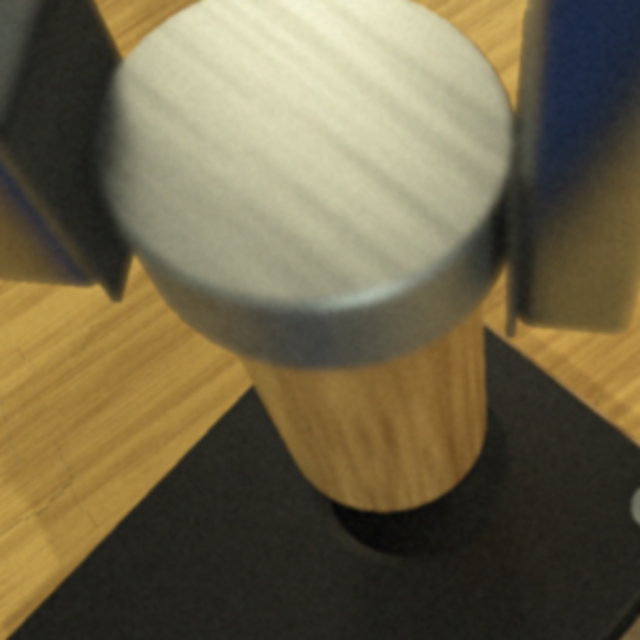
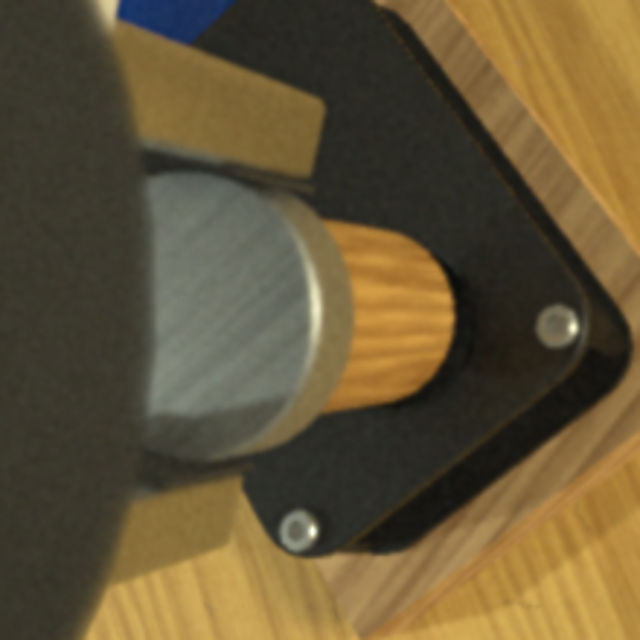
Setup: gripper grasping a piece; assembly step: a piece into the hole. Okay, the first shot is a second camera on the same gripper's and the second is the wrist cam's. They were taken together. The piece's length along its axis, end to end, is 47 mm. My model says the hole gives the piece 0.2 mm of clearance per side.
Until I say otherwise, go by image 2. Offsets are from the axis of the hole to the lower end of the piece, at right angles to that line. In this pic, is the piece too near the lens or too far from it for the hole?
Too near

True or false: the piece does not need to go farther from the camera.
False

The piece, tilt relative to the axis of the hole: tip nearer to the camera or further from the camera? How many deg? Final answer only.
7° further

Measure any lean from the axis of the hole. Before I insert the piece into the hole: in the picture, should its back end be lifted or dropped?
Lifted

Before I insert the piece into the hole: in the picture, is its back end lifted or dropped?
Dropped
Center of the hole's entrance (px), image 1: (409, 466)
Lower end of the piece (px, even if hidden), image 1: (389, 427)
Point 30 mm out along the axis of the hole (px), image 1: (330, 370)
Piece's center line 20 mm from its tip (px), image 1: (365, 337)
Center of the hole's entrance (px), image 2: (393, 325)
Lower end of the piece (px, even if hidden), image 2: (378, 316)
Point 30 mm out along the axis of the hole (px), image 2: (280, 285)
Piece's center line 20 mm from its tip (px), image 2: (310, 316)
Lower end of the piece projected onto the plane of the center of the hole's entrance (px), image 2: (406, 326)
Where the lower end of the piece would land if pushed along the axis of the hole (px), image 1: (408, 450)
